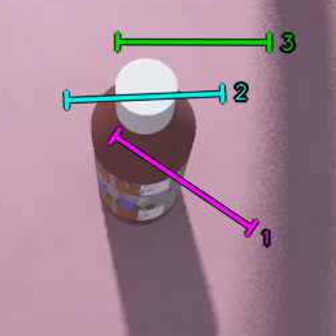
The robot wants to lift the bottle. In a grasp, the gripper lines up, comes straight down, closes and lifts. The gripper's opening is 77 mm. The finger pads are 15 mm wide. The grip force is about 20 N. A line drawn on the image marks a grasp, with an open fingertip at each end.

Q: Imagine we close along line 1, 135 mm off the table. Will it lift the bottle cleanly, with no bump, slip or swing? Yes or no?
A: No
